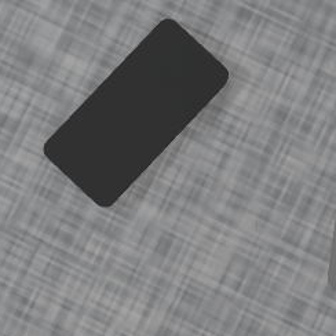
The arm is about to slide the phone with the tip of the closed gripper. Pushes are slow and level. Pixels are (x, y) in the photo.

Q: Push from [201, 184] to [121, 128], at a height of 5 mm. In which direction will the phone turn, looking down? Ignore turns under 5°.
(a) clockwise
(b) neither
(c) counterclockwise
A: a

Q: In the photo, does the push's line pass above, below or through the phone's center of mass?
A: Below it

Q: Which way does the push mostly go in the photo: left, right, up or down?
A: left
